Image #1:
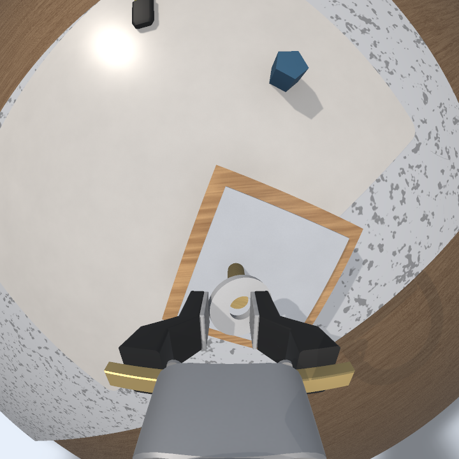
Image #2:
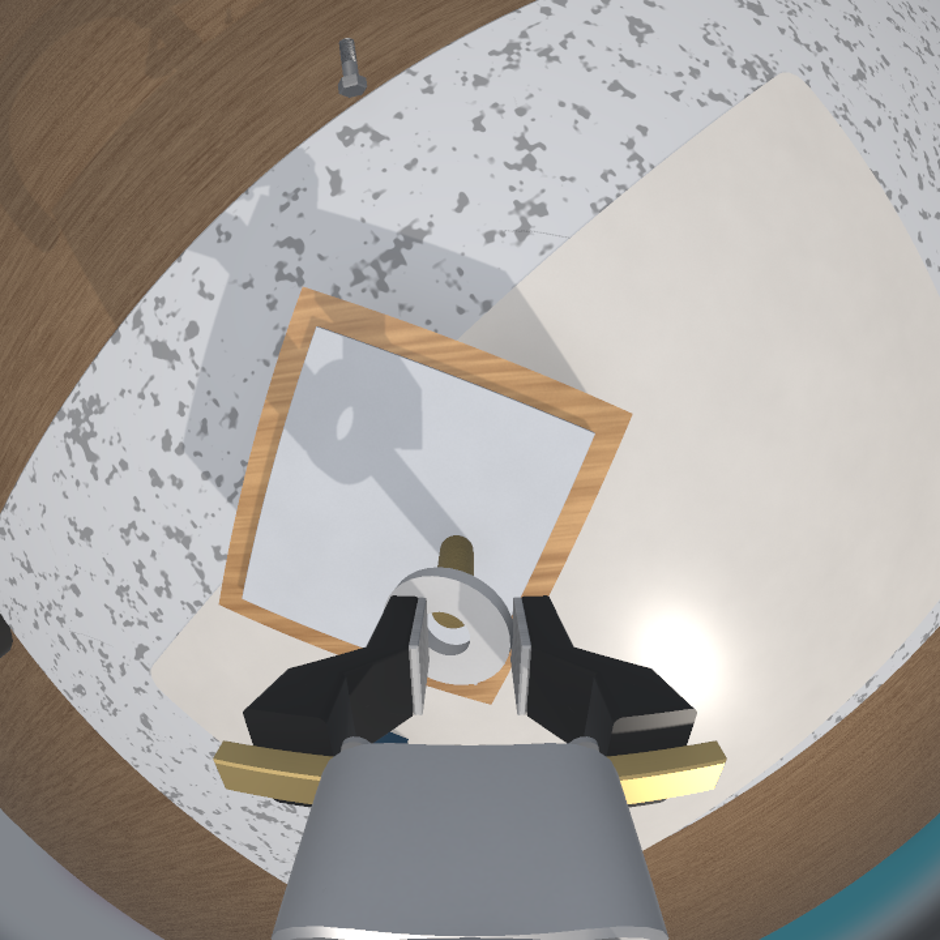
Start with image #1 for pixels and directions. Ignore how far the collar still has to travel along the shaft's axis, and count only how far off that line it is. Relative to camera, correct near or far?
Far
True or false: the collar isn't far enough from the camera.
True
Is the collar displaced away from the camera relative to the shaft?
No
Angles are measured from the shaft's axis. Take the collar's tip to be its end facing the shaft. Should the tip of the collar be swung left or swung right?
It should be swung right.
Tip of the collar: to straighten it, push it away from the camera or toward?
Toward
